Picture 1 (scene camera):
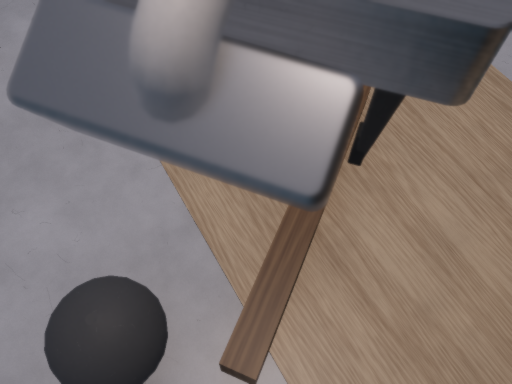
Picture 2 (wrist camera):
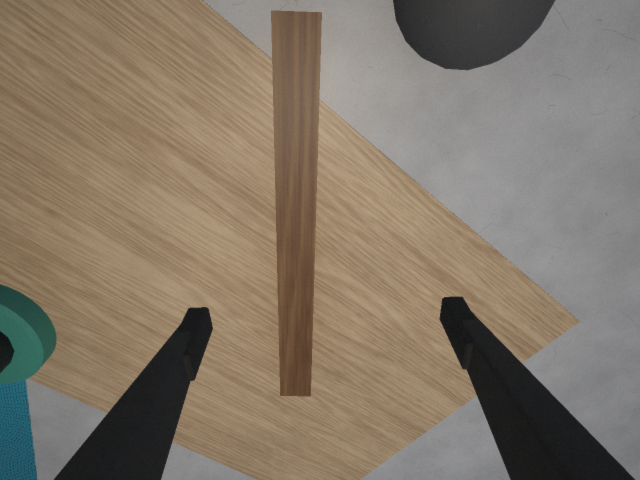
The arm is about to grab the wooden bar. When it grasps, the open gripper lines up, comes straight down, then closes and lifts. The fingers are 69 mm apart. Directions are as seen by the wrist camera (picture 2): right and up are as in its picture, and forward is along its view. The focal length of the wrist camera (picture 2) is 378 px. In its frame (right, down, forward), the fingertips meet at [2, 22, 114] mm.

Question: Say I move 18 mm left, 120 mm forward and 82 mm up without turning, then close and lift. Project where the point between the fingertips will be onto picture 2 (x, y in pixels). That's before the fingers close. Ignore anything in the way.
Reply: [294, 143]

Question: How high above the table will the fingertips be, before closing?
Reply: 8 mm

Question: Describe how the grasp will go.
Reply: It's held firmly, and lifts cleanly.

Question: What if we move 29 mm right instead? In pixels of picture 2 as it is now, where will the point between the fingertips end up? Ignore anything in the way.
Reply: [422, 313]

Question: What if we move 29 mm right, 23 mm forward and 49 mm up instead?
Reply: [403, 165]
